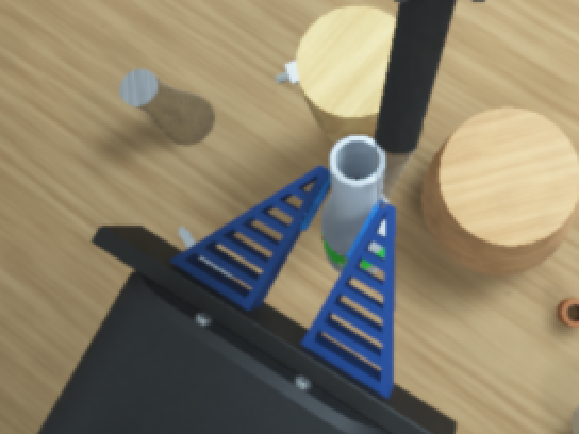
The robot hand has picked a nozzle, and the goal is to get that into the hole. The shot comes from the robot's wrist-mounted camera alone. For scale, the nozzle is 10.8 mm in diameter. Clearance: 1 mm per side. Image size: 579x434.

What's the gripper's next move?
Tilt the nozzle's back end 5° left and 16° towards the camera, pivoting on its tip. Shift the nozzle 7 mm left and 14 mm away from the camera. Then guide it straight in.

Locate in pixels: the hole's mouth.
x=357, y=159

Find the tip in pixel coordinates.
x=380, y=205

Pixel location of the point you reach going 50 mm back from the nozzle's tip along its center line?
x=412, y=67

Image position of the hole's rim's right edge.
x=379, y=160

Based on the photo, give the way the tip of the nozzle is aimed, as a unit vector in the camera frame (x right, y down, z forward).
[-0.17, 0.67, 0.73]

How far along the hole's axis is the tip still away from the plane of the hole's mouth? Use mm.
0 mm

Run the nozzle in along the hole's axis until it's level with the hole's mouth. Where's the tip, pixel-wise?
x=380, y=206

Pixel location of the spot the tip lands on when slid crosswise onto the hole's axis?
x=357, y=159
